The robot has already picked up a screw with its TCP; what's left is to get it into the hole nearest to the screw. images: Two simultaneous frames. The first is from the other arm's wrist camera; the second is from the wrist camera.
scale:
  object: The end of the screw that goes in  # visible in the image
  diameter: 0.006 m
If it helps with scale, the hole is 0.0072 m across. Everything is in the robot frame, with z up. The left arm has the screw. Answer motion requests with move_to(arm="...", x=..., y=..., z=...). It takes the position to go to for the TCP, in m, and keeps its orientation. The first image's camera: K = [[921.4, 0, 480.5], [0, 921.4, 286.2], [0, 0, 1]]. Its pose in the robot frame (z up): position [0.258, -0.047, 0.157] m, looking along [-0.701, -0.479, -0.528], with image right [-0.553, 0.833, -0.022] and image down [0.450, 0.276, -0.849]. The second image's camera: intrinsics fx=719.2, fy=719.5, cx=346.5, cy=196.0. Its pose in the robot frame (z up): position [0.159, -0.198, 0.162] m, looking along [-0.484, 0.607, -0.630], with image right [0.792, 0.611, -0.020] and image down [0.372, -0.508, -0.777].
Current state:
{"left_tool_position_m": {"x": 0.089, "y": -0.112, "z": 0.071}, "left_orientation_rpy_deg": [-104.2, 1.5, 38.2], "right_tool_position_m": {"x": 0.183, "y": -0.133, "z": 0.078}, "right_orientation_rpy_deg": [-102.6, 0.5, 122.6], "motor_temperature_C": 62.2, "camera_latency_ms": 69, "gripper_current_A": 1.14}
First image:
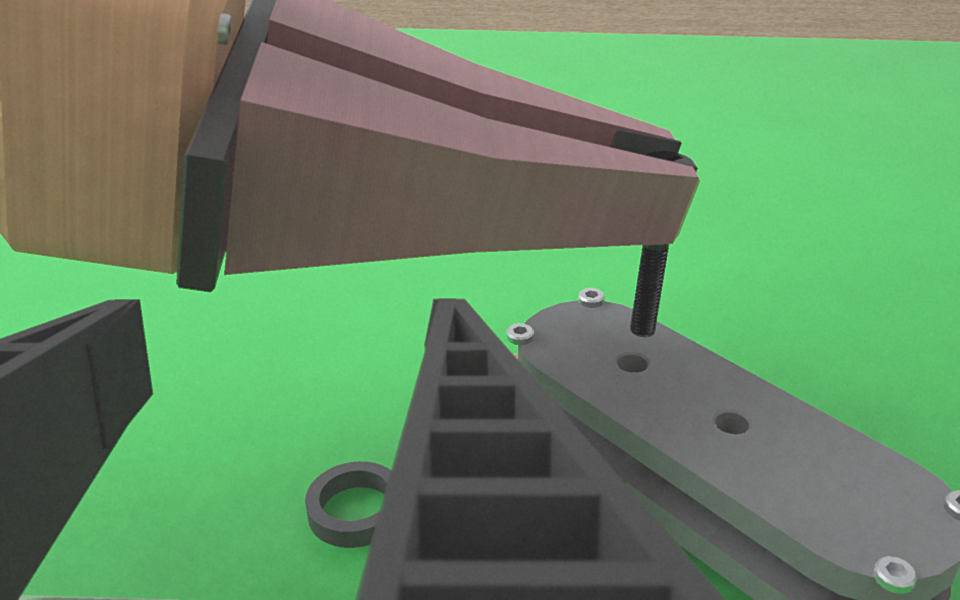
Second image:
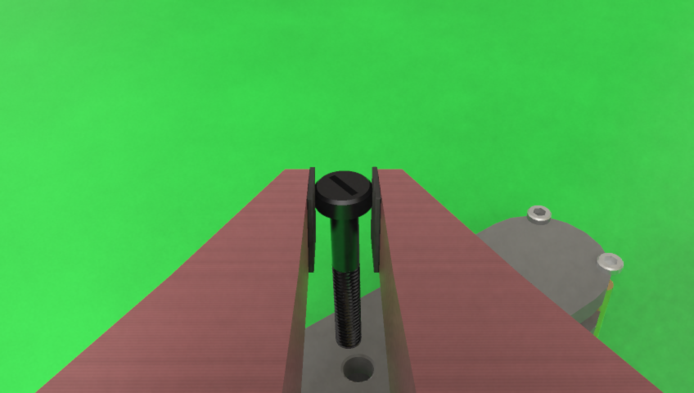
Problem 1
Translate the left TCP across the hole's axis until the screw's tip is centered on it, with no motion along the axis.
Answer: move_to(arm="left", x=0.092, y=-0.113, z=0.071)
